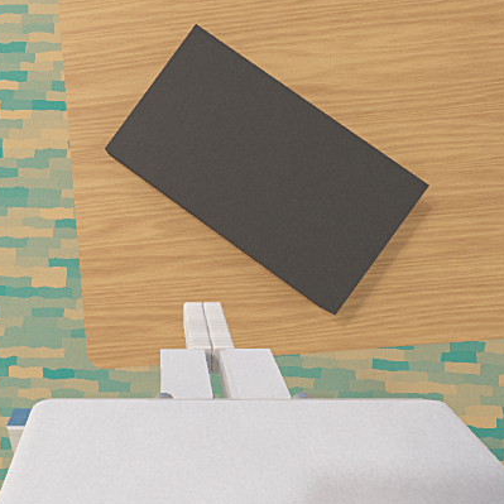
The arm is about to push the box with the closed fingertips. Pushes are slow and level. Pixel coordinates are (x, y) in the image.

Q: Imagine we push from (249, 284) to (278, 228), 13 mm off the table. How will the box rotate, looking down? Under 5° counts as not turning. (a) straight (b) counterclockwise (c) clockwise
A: b

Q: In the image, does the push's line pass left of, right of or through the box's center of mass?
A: Right of it

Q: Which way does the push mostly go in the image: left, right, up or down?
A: up
